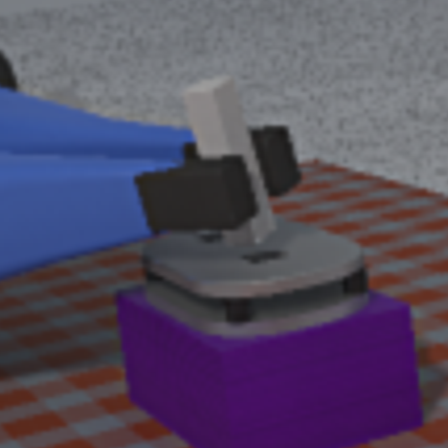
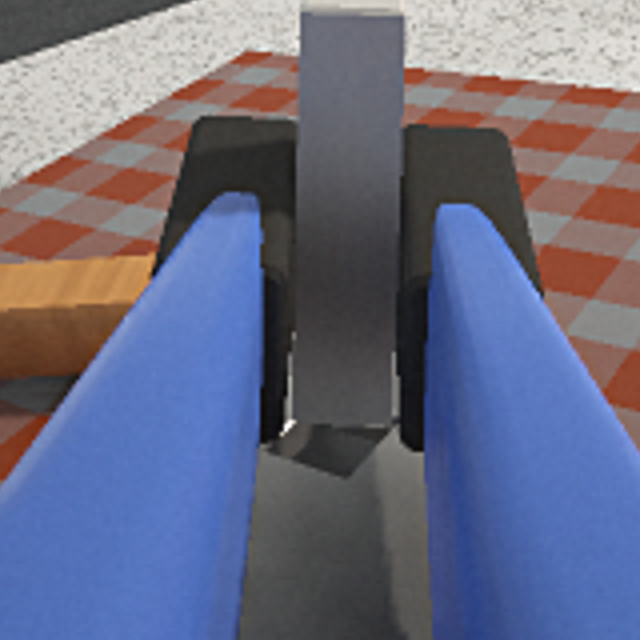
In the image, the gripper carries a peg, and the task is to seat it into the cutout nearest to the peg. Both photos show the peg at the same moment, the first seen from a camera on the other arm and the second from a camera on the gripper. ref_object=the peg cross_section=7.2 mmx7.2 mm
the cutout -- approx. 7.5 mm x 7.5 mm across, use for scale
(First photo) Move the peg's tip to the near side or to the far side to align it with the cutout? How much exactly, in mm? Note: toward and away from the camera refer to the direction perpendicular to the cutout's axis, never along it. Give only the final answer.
0 mm
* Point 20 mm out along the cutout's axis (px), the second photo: (297, 179)
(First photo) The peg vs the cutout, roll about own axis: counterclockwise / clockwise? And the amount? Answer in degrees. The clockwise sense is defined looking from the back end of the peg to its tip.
32° counterclockwise
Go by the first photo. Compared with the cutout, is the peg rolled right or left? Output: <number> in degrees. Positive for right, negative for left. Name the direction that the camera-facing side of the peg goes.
32
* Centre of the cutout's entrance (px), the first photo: (264, 256)
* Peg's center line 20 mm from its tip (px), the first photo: (223, 140)
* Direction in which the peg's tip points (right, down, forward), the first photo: [0.26, 0.94, 0.24]
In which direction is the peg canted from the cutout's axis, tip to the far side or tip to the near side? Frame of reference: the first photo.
Far side
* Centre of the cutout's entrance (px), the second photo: (332, 433)
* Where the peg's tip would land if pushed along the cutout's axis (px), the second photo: (349, 445)
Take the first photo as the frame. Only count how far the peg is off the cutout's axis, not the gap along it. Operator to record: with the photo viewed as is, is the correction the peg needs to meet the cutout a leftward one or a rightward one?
Rightward
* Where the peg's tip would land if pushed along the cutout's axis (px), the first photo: (253, 257)
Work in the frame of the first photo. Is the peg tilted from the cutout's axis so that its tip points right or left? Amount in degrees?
9° right
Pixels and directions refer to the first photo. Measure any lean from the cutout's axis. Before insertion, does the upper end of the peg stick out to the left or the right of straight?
left
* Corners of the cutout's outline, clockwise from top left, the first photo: (239, 256), (274, 248), (290, 255), (255, 263)
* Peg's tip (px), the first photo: (251, 237)
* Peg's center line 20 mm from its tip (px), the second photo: (349, 143)
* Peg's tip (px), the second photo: (342, 395)
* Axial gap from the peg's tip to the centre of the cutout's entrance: 4 mm
